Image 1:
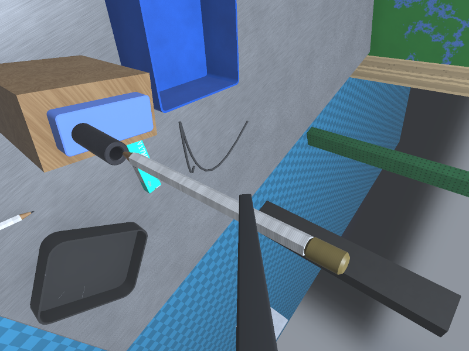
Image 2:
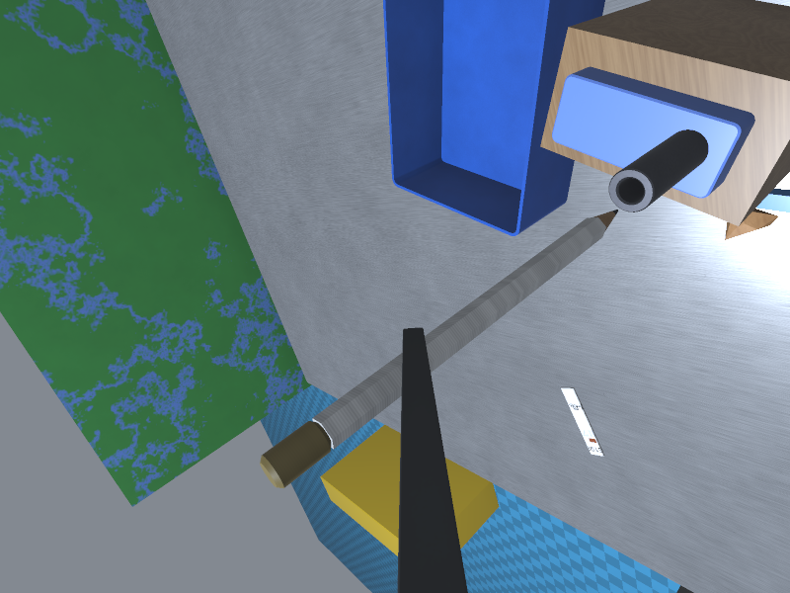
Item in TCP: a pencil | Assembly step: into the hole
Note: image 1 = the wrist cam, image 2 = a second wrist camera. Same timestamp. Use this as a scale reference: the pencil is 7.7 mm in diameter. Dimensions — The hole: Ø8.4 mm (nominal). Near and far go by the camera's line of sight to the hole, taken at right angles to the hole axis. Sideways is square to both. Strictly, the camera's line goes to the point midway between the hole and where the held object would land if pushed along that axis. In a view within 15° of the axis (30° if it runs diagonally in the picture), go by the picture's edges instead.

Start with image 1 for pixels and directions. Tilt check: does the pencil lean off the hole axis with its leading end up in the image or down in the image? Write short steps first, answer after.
Leading end at (121, 151)
50 mm back along its center line: (178, 180)
If it were straight, that would be at (177, 184)
The difference has a component of 3.5 px up in the image
At about 2.13 px/mm, that's 3.5 / 2.13 = 1.6 mm
Its tail end leans asin(1.6 / 50) = 2° that way, so its leading end points down in the image
So: Down
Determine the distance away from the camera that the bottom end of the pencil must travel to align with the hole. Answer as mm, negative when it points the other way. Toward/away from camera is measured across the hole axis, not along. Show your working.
Image 1: leading end at (121, 151), hole at (116, 153)
Image 2: leading end at (617, 210), hole at (630, 191)
Let g be the gap along the axis, d the offset away from image 1's camera, and s the offset downward in image 1
s ≈ -2.2 mm
In image 1 it looks 1.3 mm out along the axis: 0.56 g + 0.83 d + 0.01 s = 1.3
In image 2 it looks 6.4 mm out along the axis: 0.52 g - 0.25 d - 0.81 s = 6.4
Solving: g = 7.3 mm, d = -3.3 mm
So: 3.3
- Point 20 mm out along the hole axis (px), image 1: (135, 164)
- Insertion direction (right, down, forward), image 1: [-0.75, -0.35, 0.57]
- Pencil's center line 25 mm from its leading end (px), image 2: (574, 243)
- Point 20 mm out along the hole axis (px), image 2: (599, 213)
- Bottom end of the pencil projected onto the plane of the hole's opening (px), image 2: (628, 202)
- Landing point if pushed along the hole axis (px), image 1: (114, 148)
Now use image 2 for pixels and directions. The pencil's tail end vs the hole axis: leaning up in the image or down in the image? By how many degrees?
0°
